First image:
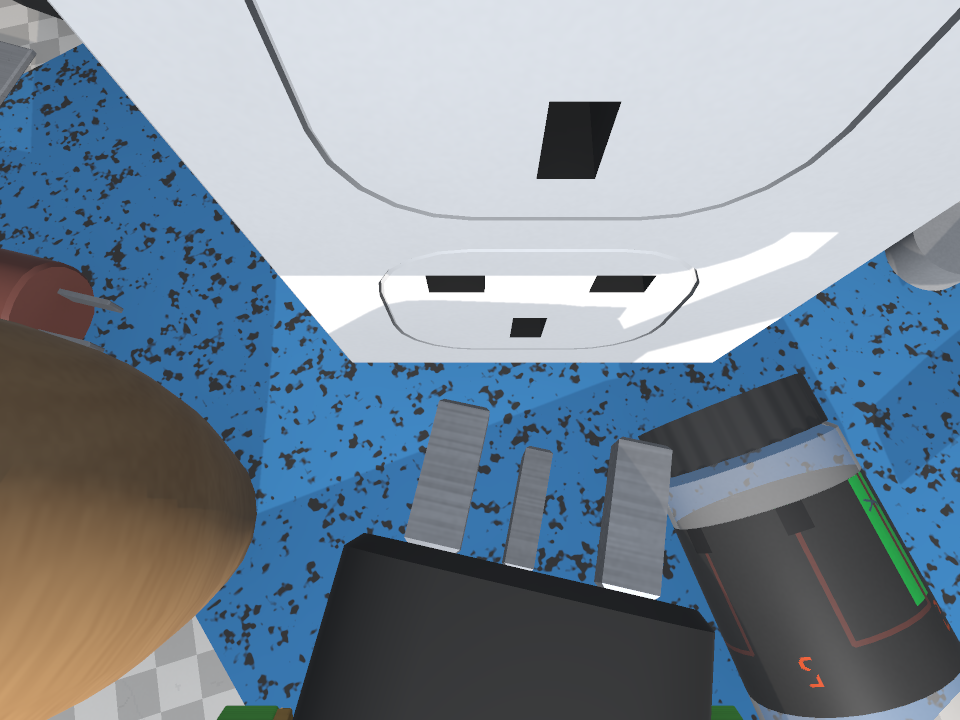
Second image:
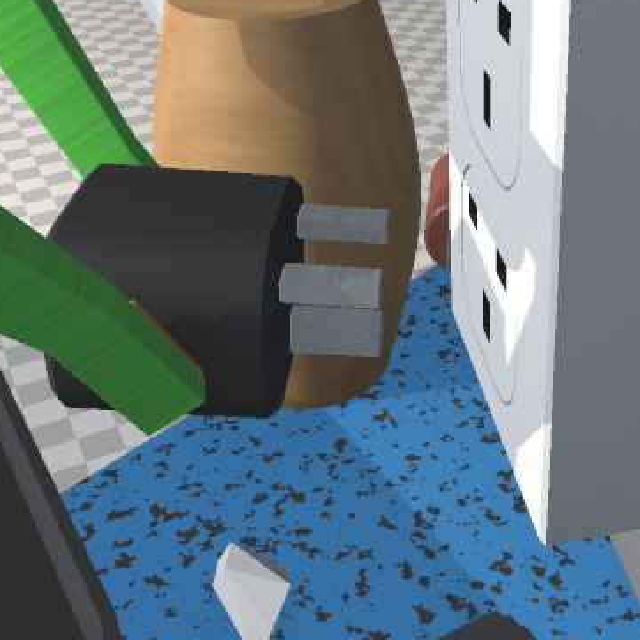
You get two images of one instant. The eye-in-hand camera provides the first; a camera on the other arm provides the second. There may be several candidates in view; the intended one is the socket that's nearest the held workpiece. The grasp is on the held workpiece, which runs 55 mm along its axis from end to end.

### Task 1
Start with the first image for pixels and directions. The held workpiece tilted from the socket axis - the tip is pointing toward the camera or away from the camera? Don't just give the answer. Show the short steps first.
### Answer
If it were straight, the held workpiece would be seen about 83° from end-on
It's seen about 76° from end-on
Its tail end leans 83 - 76 = 7° toward the camera, so its tip points away from the camera
Final answer: away
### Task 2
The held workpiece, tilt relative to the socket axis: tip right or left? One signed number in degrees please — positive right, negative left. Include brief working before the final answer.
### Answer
Tip at (543, 441)
30 mm back along its center line: (500, 683)
If it were straight, that would be at (551, 684)
The difference has a component of 49.7 px left
At about 8.22 px/mm, that's 49.7 / 8.22 = 6.0 mm
Its tail end leans asin(6.0 / 30) = 12° that way, so its tip points right
Final answer: 12
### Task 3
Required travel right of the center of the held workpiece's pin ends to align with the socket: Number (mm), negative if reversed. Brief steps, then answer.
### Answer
Tip at (543, 441), socket at (531, 311)
Gap along the axis ≈ 19.6 mm
Pushed straight in, it lands at (538, 311)
Its miss has a component of 6.6 px right
Scale that way ≈ 6.67 px/mm
Offset = 6.6 / 6.67 = 1.0 mm
Final answer: -1.0
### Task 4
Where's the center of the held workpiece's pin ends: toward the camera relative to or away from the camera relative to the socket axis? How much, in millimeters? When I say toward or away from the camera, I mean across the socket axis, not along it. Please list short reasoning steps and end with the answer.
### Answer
The first image: tip at (543, 441), socket at (531, 311)
The second image: tip at (384, 300), socket at (486, 282)
Let g be the gap along the axis, d the offset away from the first image's camera, and s the offset to the right in the first image
s ≈ 1.0 mm
In the first image it looks 18.4 mm out along the axis: 0.93 g + 0.37 d = 18.4
In the second image it looks 0.9 mm across the axis (down is positive): 0.89 d + 0.45 s = 0.9
Solving: g = 19.6 mm, d = 0.5 mm
Final answer: away, 0.5 mm
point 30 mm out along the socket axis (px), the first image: (538, 519)
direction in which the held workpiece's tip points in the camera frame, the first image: [0.21, -0.91, 0.36]
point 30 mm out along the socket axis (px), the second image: (326, 303)
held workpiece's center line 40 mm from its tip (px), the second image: (163, 286)
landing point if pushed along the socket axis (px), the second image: (487, 287)
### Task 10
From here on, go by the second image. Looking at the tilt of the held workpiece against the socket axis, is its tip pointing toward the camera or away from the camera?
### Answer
toward
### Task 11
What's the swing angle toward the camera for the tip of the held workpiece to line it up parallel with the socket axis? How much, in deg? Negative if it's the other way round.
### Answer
-8
